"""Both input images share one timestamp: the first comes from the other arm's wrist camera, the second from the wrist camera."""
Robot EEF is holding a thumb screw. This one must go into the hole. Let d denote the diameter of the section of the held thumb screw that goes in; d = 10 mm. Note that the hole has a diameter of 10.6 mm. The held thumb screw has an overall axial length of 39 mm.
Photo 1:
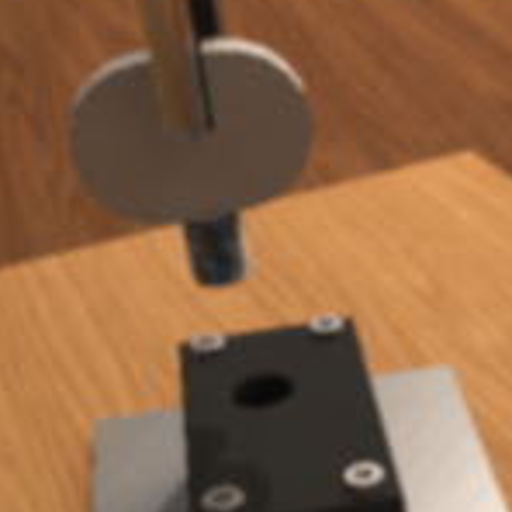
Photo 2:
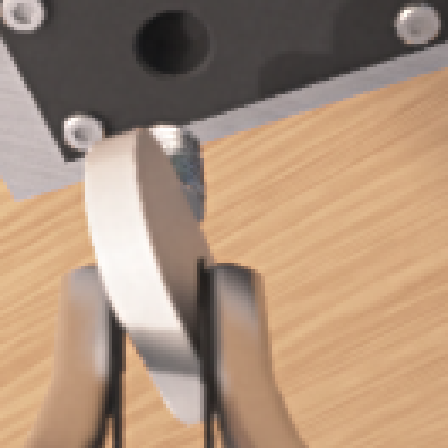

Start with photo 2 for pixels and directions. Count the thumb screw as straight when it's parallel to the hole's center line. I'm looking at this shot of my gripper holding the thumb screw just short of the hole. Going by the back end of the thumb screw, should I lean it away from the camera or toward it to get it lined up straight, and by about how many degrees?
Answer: Toward the camera, 2°
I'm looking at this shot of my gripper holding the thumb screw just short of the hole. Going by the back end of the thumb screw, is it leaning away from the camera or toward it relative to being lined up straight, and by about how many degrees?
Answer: Away from the camera, 2°
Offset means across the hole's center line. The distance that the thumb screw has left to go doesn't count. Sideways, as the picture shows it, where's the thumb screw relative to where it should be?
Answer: Too far left
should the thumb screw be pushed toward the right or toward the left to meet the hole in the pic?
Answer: toward the right
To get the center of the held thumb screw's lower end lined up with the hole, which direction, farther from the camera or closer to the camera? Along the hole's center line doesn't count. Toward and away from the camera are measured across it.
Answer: closer
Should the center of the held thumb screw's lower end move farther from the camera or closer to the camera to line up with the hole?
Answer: closer
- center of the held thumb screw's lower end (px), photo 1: [222, 276]
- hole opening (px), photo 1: [261, 390]
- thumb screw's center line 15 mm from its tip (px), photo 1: [204, 193]
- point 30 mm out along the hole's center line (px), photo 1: [235, 232]
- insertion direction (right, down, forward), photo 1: [0.08, 0.85, 0.52]
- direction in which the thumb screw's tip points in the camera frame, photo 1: [0.12, 0.85, 0.51]
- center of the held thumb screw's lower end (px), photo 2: [166, 152]
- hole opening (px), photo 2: [174, 46]
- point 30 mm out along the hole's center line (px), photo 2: [178, 164]
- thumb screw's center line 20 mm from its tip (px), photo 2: [168, 250]
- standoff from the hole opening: 21.3 mm
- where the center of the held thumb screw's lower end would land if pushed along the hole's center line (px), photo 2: [164, 71]
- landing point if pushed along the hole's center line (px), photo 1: [241, 385]
